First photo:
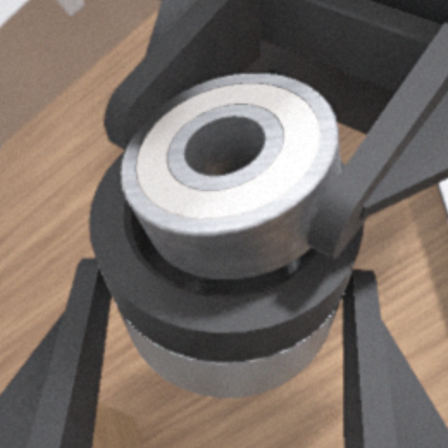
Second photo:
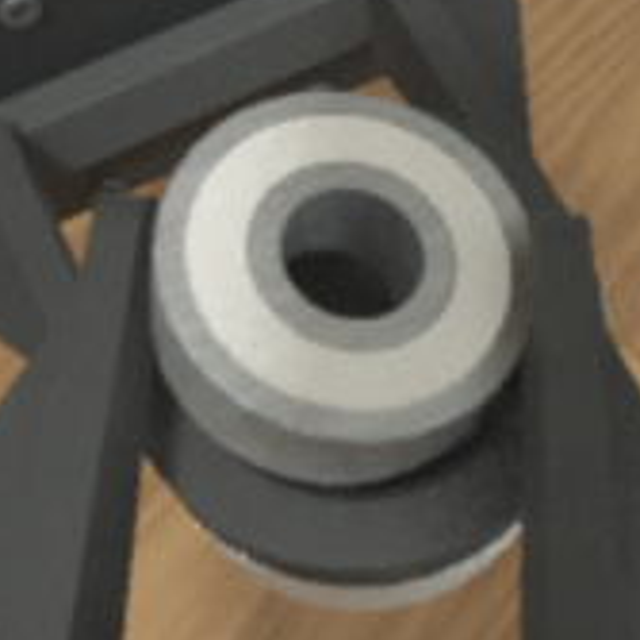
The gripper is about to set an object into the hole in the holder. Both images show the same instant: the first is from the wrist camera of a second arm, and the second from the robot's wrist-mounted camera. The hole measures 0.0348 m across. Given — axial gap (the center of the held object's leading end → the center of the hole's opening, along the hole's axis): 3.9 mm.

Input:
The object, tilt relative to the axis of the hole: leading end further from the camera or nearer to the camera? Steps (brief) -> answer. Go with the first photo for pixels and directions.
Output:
Leading end at (240, 196)
10 mm back along its center line: (226, 153)
If it were straight, that would be at (240, 153)
The difference has a component of 2.0 px further from the camera
At about 4.69 px/mm, that's 2.0 / 4.69 = 0.4 mm
Its back end leans asin(0.4 / 10) = 2° that way, so its leading end points nearer to the camera
Answer: nearer

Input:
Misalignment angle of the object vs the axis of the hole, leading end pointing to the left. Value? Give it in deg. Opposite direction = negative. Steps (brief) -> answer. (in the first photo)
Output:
Leading end at (240, 196)
10 mm back along its center line: (226, 153)
If it were straight, that would be at (240, 153)
The difference has a component of 13.8 px to the left
At about 6.38 px/mm, that's 13.8 / 6.38 = 2.2 mm
Its back end leans asin(2.2 / 10) = 13° that way, so its leading end points to the right
Answer: -13

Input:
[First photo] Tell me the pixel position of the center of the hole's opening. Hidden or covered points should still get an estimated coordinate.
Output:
(225, 208)

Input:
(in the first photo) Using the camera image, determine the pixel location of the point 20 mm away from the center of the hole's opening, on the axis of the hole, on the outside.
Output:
(222, 121)

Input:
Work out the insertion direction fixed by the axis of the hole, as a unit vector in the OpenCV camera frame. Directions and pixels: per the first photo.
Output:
[0.02, 0.49, 0.87]

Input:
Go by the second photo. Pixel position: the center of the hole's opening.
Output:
(356, 315)

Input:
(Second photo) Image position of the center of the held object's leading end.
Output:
(329, 309)

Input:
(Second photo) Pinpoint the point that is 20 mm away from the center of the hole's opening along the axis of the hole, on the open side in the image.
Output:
(353, 230)

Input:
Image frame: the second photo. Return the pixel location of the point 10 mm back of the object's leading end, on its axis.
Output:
(349, 261)

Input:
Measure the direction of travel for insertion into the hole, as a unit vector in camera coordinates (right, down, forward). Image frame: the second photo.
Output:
[0.02, 0.38, 0.92]

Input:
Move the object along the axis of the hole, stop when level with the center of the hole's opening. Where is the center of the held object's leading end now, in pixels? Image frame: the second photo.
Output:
(331, 323)

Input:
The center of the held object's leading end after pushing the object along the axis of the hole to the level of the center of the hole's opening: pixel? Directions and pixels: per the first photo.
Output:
(240, 210)

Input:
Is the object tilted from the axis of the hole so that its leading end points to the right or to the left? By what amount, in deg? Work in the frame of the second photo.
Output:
left, 12°

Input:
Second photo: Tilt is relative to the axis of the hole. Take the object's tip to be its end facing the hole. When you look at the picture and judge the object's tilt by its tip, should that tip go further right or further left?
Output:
The tip should go further right.
